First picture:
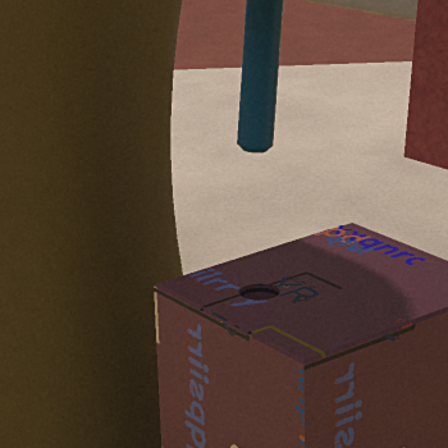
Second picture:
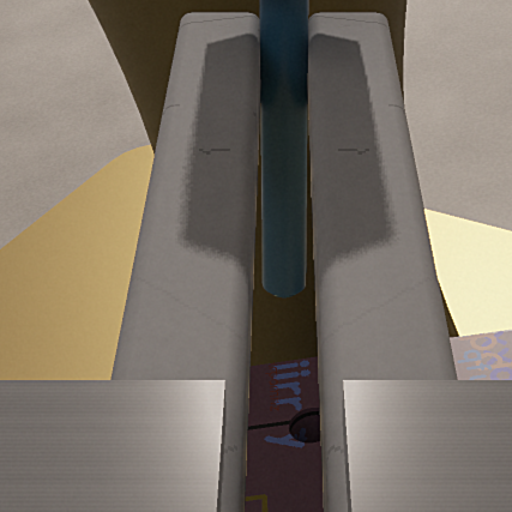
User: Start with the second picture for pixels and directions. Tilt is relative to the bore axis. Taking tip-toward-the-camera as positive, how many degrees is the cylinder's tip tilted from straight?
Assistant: 2 degrees
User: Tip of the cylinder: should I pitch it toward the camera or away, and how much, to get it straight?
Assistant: Away, 2°
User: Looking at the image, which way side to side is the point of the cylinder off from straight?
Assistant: Left
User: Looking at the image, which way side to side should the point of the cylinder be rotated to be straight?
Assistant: Right
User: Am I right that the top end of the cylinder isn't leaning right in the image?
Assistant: No
